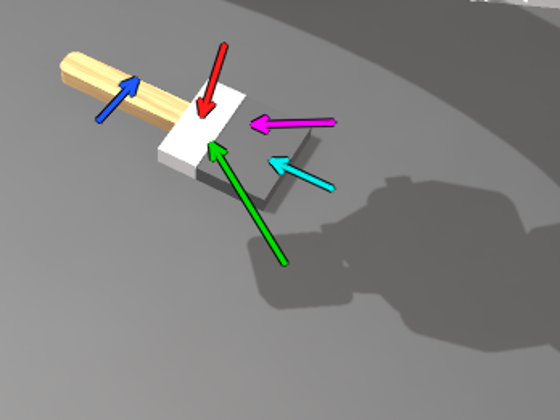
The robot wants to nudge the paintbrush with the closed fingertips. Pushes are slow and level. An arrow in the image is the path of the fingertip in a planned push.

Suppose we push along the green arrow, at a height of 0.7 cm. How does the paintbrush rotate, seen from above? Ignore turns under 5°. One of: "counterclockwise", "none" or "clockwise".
counterclockwise
